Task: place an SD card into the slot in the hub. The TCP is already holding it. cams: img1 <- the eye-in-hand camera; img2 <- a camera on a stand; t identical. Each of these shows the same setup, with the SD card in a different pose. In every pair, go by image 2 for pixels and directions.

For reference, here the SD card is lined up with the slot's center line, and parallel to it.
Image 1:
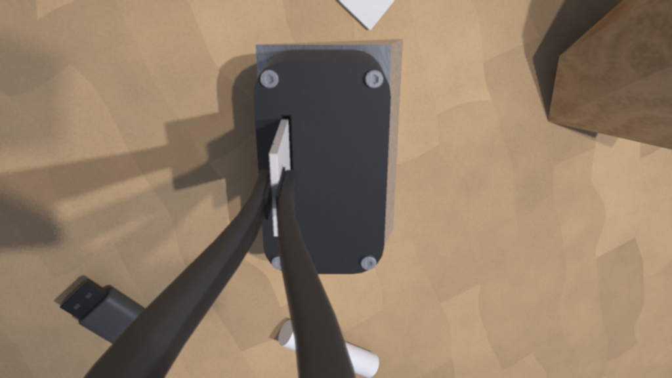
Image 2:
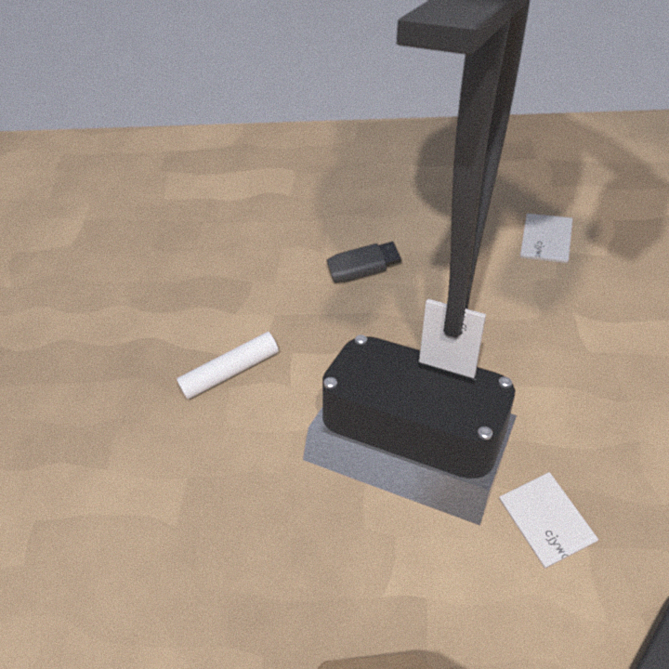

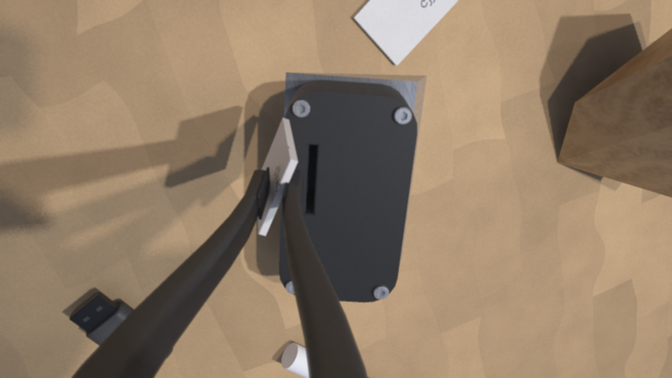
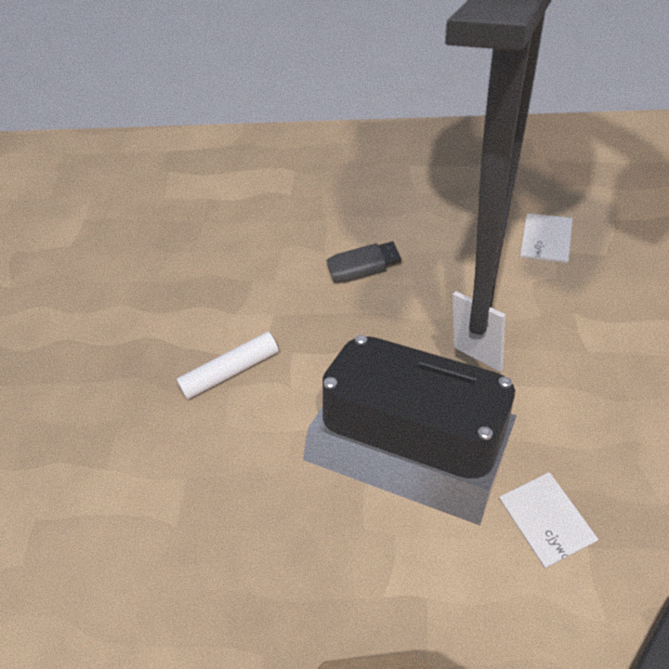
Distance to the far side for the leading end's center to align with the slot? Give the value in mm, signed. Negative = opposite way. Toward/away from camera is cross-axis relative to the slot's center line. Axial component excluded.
-10.9
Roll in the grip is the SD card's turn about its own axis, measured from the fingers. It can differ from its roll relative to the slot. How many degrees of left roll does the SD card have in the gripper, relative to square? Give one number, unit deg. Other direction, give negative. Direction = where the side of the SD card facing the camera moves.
24
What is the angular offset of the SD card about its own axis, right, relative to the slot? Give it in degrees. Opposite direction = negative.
-19
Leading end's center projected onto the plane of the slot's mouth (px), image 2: (477, 361)

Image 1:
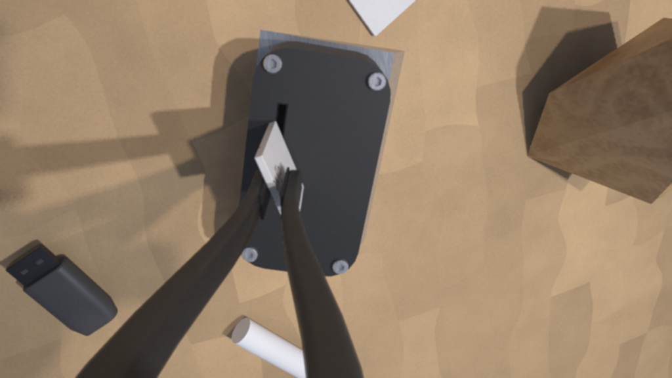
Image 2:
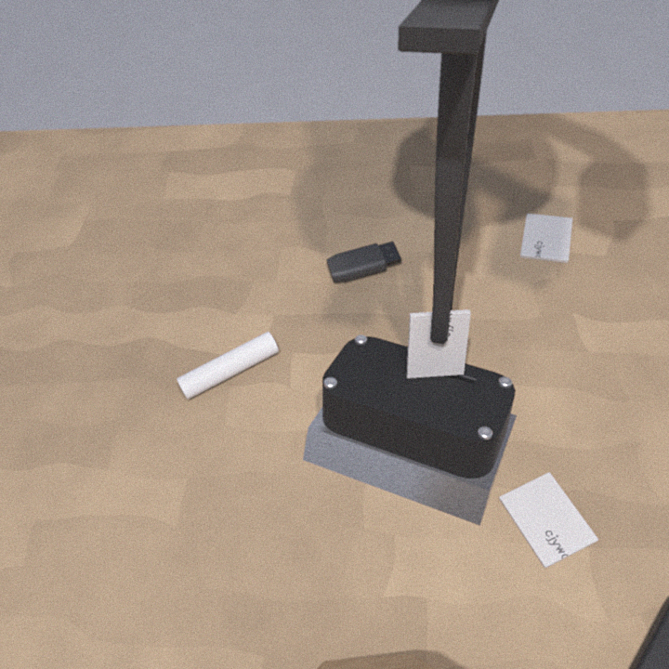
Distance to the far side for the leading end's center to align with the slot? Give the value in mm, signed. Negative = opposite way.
2.8
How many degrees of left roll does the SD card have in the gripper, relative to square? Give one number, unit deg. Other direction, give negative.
-20
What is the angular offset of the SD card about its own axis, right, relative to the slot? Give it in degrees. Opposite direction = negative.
30
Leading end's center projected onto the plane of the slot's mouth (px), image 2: (434, 375)

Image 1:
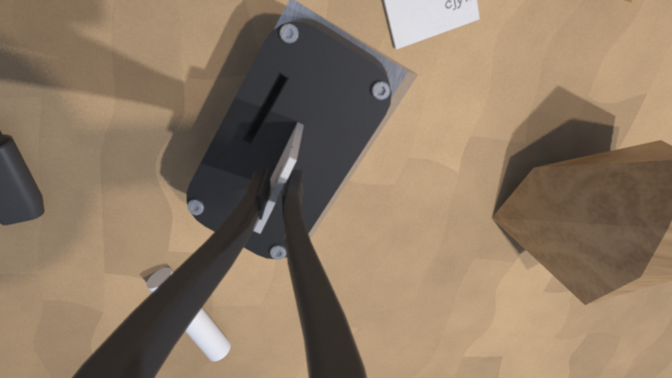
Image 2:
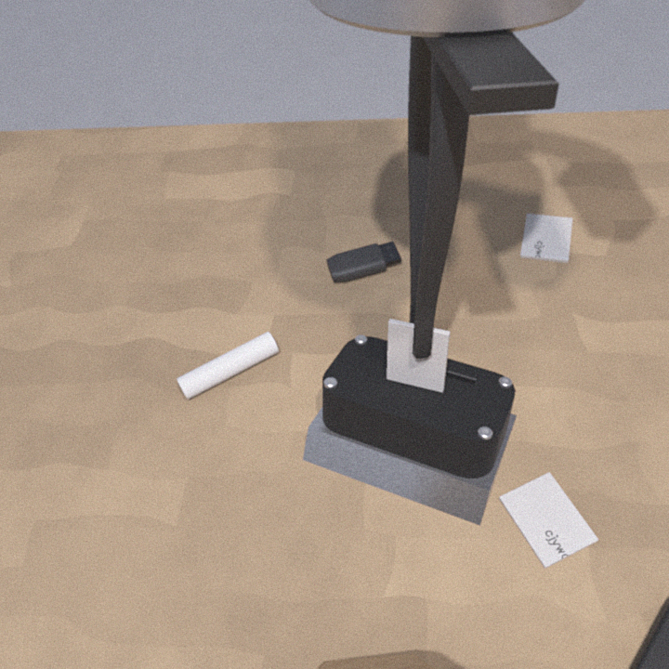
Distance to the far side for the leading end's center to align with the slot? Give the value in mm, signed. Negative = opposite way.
10.2
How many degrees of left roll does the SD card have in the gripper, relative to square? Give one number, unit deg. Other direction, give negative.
26
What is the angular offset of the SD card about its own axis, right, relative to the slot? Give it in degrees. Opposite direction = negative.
4
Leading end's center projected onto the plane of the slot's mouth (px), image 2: (415, 384)
